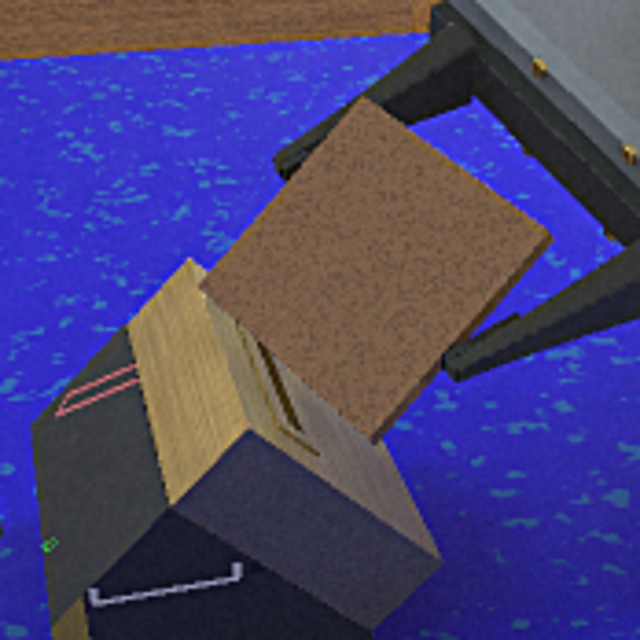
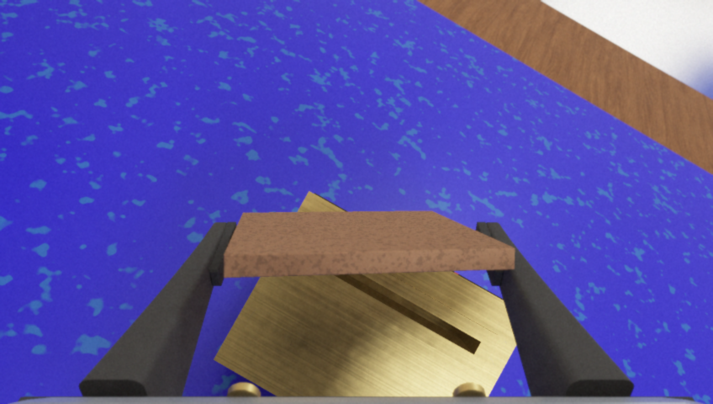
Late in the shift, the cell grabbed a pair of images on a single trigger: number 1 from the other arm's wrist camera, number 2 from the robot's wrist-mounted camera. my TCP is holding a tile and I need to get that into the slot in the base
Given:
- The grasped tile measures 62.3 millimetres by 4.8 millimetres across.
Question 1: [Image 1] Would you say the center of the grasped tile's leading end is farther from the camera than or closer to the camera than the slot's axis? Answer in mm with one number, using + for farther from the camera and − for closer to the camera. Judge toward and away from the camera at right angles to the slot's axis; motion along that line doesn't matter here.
-36.0

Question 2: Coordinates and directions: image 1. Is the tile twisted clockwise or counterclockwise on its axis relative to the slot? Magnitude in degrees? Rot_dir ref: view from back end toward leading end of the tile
counterclockwise, 29°

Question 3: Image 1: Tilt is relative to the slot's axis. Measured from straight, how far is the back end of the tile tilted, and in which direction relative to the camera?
12°, away from the camera

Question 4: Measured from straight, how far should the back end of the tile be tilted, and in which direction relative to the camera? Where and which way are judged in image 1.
12°, toward the camera

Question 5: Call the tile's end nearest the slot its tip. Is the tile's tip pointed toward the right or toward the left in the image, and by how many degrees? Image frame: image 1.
Toward the right, 3°

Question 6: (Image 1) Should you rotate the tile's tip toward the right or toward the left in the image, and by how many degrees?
Toward the left, 3°

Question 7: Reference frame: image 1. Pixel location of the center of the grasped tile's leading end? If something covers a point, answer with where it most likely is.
(282, 362)

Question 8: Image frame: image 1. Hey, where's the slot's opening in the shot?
(270, 365)

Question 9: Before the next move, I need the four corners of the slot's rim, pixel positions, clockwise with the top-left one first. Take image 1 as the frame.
(241, 305), (255, 316), (303, 434), (288, 423)

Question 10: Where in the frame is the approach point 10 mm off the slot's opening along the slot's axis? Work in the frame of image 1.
(296, 338)

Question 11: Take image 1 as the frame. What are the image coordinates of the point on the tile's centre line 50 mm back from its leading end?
(424, 200)

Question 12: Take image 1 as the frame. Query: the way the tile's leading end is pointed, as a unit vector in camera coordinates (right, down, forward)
[-0.66, 0.75, 0.01]

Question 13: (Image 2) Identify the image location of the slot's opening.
(399, 303)

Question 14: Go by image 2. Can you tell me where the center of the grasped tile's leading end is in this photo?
(340, 218)

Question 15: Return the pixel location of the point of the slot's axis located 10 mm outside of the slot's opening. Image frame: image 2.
(401, 308)

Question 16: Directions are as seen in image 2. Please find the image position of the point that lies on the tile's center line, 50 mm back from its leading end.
(367, 251)

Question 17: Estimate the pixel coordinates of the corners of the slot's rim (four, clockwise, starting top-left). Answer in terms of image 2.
(324, 253), (481, 341), (474, 354), (317, 266)

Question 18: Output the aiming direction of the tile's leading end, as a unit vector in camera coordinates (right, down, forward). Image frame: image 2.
[-0.16, -0.12, 0.98]

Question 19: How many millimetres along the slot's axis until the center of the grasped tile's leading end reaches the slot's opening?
11.6 mm

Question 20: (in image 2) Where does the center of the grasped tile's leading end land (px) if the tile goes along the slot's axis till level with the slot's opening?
(341, 218)

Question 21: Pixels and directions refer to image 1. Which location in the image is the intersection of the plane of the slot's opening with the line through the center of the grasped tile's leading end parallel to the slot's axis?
(249, 397)

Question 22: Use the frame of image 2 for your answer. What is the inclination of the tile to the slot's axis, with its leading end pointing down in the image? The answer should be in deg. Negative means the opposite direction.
-9

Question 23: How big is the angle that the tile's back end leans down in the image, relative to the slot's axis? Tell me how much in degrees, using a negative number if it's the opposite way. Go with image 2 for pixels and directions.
9
